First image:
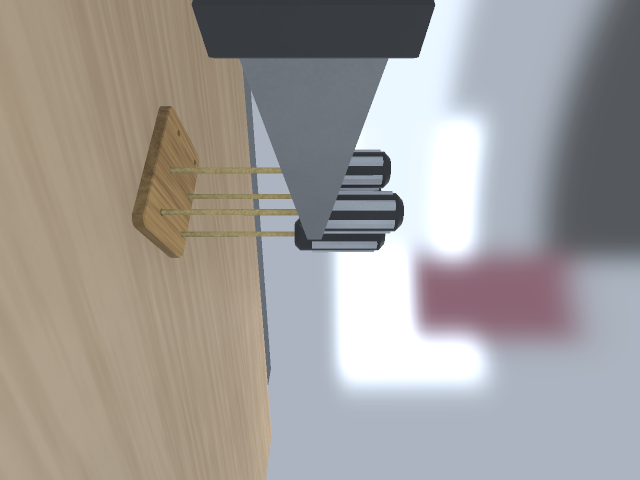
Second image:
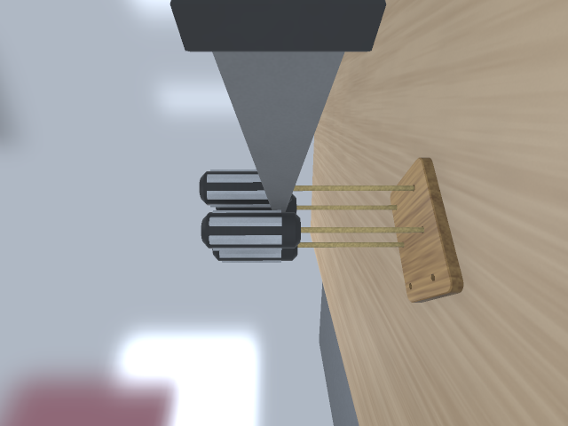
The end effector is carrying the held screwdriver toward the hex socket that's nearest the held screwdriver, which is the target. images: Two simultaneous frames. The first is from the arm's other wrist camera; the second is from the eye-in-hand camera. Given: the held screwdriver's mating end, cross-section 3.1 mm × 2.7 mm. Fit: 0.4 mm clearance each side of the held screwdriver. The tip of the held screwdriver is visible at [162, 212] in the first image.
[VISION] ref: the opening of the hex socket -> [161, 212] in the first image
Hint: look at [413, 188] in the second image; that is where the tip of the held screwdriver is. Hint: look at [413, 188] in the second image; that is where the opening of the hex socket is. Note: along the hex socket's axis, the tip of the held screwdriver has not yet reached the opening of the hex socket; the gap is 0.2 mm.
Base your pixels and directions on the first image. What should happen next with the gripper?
It's lined up and straight, so push it straight in.

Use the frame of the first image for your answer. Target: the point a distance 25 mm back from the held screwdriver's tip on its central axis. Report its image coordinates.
[211, 212]

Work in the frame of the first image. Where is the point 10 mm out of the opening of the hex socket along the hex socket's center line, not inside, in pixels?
[181, 212]

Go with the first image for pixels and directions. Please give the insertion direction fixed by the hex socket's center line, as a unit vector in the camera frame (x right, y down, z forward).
[-1.00, 0.00, -0.01]

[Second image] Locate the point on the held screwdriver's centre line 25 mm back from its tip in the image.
[370, 188]

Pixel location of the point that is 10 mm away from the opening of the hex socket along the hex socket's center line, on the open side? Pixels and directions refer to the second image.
[396, 188]

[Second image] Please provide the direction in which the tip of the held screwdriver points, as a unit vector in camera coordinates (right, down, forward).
[1.00, 0.00, 0.00]

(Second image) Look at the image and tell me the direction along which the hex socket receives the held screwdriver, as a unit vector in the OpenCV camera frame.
[1.00, 0.00, 0.01]

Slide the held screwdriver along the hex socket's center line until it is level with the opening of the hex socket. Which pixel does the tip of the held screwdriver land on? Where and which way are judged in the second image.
[413, 188]

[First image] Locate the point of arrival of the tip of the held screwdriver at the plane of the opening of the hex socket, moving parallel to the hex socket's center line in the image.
[161, 212]

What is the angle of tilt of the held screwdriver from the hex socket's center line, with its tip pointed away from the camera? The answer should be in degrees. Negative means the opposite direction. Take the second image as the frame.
-0.2

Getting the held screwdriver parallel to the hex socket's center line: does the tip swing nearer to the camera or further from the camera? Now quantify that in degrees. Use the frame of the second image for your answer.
0.2° further
